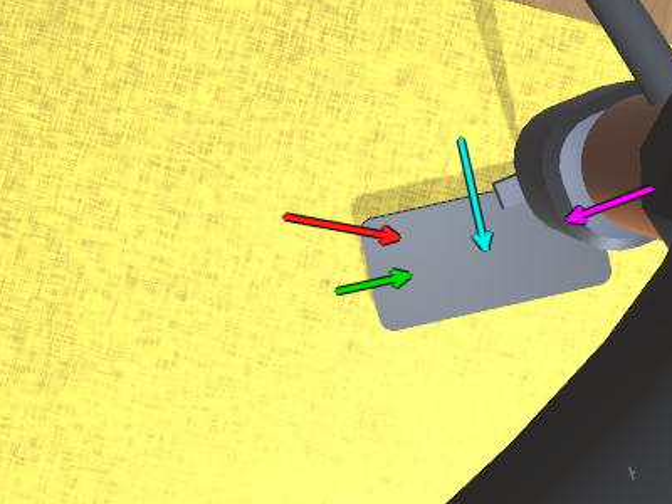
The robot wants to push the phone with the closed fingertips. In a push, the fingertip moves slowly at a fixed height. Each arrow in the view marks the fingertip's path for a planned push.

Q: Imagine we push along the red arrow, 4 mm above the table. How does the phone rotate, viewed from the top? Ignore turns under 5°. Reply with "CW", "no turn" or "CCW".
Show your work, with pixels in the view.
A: The push goes from (286, 216) to (396, 237).
In the view, it goes mostly right.
The center of mass is at (484, 251).
The push's line passes through the center of mass.
Pushing right, through the center of mass, slides it with almost no turn.
Answer: no turn
